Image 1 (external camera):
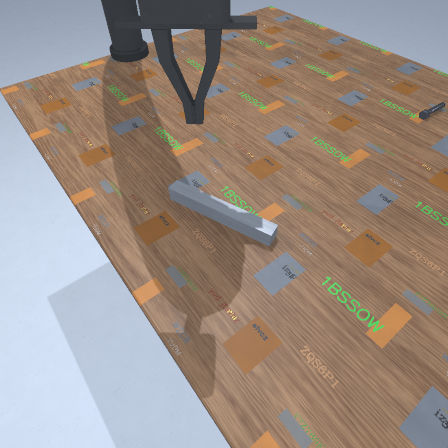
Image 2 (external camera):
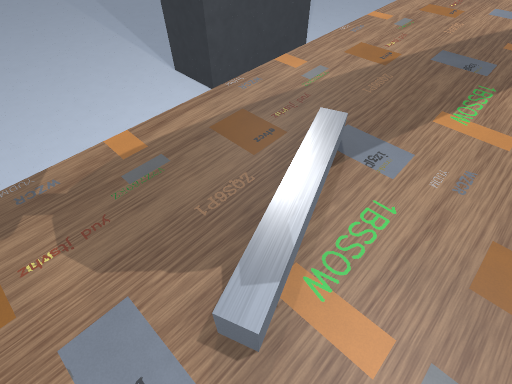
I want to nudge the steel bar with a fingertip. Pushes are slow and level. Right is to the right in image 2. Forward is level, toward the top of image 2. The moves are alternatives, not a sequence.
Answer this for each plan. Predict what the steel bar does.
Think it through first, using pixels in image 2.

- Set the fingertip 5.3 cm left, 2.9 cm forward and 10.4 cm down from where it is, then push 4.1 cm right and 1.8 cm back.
Center of mass: [297, 198]
Path: [283, 129] to [345, 144]
Looking along the push, its line passes 5.8 cm left of the center of mass.
Pushing on the left turns it clockwise.
Answer: It slides, and turns clockwise by about 20° (seen from above).

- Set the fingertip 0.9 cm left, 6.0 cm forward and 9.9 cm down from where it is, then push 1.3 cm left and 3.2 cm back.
Center of mass: [297, 198]
Path: [337, 100] to [327, 124]
The line of the push goes through the center of mass.
That leaves almost no lever to turn it.
Answer: It slides along with almost no turn.
